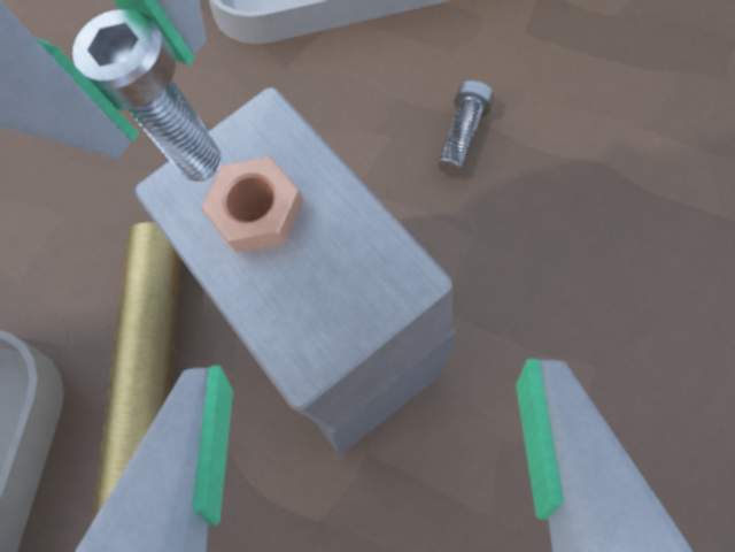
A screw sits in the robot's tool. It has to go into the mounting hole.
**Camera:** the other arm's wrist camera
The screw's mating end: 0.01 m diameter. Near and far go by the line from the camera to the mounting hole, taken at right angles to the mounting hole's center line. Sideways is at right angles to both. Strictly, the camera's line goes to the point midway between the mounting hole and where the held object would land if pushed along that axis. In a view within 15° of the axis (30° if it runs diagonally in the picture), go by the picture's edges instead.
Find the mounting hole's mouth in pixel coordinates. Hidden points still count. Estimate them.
[248, 198]
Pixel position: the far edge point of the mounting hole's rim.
[236, 180]
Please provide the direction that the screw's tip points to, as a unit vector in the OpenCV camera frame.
[0.14, 0.32, 0.94]
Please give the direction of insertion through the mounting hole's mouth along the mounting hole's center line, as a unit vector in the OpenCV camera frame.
[0.14, 0.32, 0.94]
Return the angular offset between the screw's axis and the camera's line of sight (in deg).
36 degrees
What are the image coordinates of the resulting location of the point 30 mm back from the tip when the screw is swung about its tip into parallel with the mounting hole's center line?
[138, 78]
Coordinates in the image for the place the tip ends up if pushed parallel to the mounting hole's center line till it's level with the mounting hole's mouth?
[220, 187]
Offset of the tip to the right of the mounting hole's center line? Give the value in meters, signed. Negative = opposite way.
-0.0040
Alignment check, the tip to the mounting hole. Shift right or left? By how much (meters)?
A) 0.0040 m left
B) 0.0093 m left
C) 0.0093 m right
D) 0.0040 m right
D
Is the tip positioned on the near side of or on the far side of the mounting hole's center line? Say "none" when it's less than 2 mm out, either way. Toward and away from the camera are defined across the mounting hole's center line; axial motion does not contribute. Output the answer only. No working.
far side
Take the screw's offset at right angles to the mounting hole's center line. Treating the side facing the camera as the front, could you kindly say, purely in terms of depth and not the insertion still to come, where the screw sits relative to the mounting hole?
Behind it
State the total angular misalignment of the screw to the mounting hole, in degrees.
0 degrees
